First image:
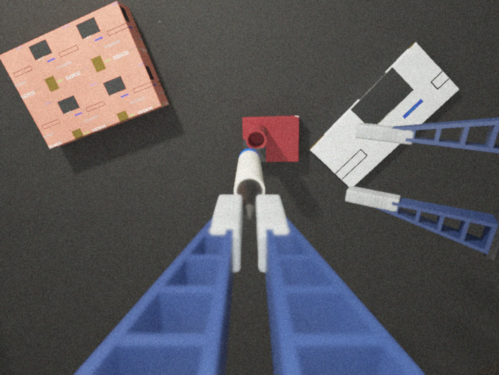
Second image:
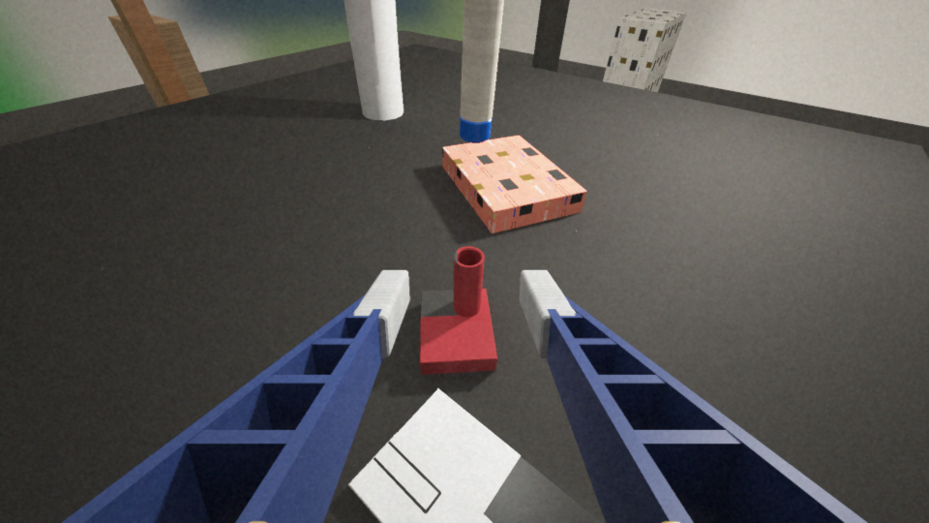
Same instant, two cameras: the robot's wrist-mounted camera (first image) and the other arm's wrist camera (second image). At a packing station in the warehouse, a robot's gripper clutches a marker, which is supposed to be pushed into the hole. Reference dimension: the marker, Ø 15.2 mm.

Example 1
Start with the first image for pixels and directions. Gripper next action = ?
Tilt the marker's back end 4° to the left, pivoting on its leading end. Shift the marker 1 mm to the right and 1 mm toward the bottom of the picture. Then slide it straight in.
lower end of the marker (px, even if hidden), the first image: [249, 158]
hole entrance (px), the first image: [256, 140]
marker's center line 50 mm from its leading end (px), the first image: [249, 176]
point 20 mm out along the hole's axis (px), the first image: [255, 144]
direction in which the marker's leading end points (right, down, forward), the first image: [0.00, -0.30, 0.95]
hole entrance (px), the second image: [468, 256]
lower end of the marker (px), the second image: [474, 136]
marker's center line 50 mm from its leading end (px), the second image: [482, 17]
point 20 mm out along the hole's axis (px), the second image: [469, 231]
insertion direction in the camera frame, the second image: [-0.02, 0.74, 0.68]
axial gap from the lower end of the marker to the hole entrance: 79 mm
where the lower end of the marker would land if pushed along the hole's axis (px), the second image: [470, 255]
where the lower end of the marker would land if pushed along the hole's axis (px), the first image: [255, 139]
